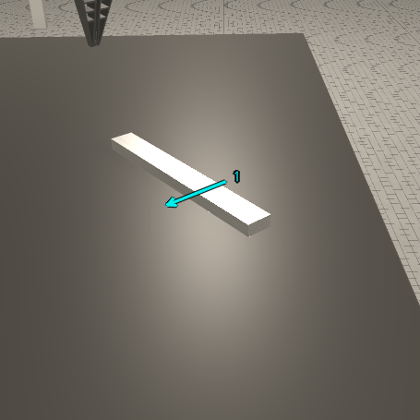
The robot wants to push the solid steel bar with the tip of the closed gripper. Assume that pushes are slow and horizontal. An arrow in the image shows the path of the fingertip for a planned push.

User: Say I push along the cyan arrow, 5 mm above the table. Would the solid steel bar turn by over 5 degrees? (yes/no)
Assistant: yes
